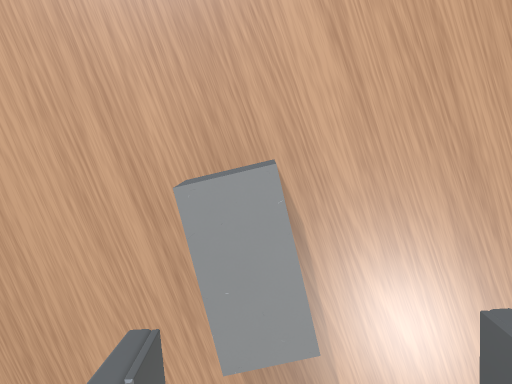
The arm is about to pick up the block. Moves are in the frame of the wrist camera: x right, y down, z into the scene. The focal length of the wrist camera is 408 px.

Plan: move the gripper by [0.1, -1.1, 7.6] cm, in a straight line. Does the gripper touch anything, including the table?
Yes

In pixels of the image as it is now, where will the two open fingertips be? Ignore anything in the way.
[207, 264] and [382, 253]
